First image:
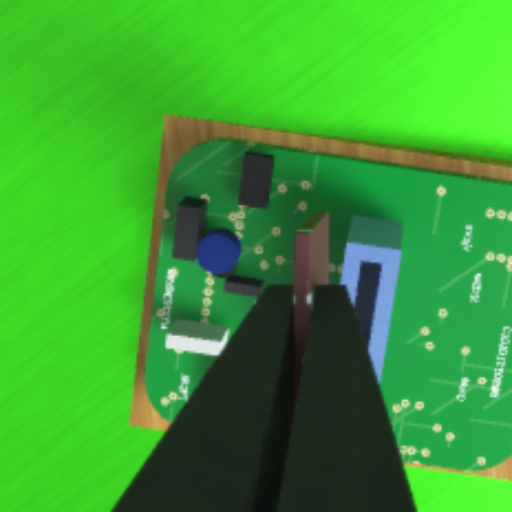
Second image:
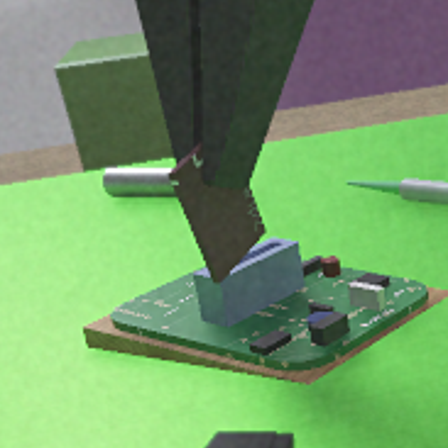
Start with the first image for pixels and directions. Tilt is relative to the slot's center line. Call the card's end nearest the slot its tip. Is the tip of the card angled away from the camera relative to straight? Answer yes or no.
yes
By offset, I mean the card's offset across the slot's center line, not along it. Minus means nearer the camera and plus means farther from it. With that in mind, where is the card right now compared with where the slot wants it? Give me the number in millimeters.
-9.4 mm
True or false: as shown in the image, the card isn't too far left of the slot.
False
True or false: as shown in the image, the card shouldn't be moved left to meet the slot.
True
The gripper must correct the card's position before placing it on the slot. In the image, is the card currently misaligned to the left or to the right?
To the left
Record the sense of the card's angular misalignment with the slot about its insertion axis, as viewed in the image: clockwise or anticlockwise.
anticlockwise
